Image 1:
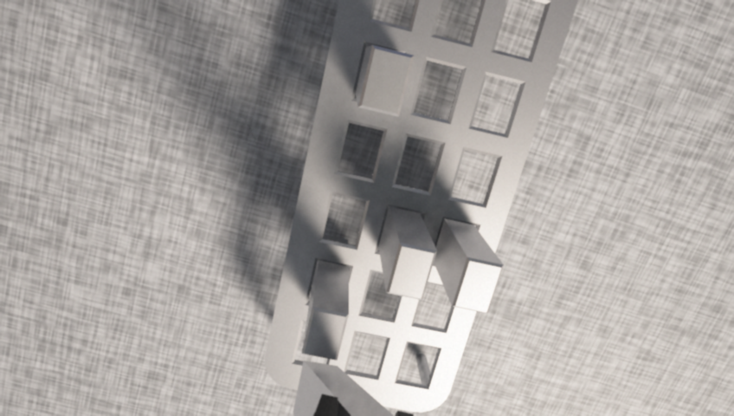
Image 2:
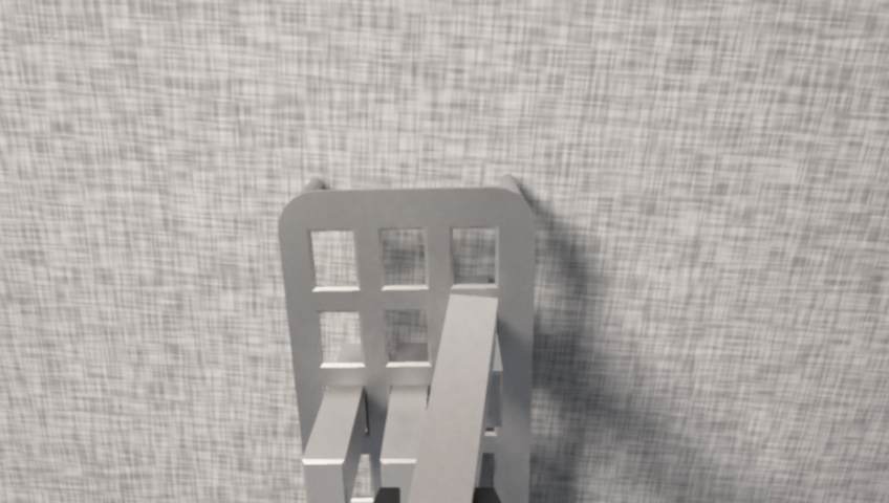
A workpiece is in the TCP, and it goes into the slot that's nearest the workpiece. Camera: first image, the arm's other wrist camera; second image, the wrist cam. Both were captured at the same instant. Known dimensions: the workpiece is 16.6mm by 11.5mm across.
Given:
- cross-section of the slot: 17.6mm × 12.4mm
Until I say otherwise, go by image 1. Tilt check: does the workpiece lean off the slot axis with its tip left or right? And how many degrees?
left, 12°
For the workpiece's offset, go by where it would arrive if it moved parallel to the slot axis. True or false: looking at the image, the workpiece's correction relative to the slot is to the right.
False
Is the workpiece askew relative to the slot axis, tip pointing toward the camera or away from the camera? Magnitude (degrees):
away, 23°
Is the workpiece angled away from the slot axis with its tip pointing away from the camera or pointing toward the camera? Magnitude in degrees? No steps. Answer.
away, 23°
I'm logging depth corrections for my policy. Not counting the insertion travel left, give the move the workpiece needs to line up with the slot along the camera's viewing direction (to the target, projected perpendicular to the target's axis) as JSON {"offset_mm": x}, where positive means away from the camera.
{"offset_mm": 4.0}
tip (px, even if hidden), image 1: (314, 388)
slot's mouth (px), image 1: (314, 345)
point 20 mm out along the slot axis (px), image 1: (311, 375)
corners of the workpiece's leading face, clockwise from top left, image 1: (304, 362), (333, 367), (324, 413), (295, 409)
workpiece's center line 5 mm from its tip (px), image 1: (317, 392)
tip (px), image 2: (474, 316)
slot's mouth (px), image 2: (474, 257)
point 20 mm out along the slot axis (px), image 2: (477, 282)
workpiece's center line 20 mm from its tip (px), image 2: (463, 382)
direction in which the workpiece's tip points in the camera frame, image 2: [0.16, -0.68, 0.72]
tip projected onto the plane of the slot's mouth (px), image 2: (470, 271)
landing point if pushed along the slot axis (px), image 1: (319, 337)
